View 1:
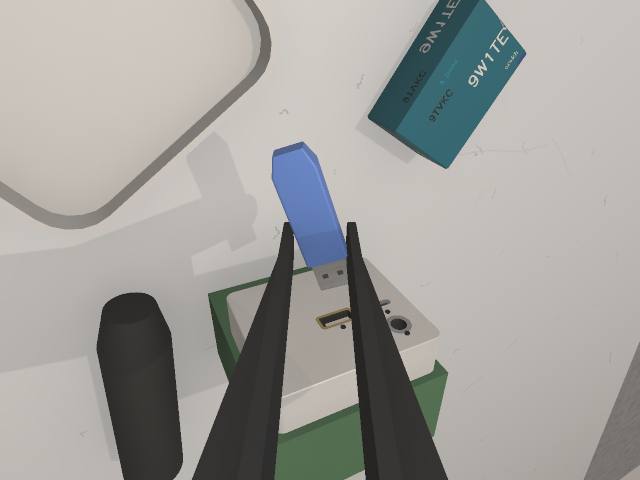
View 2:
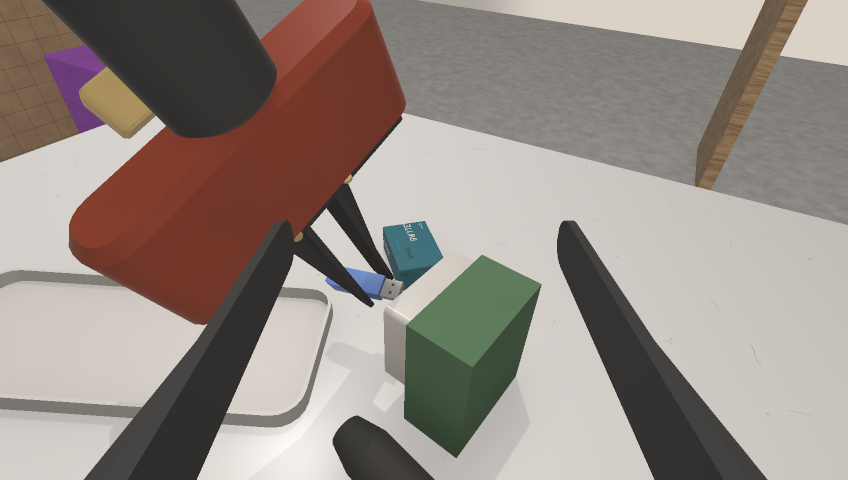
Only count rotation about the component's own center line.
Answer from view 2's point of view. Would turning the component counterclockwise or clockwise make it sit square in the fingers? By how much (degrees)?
0 degrees
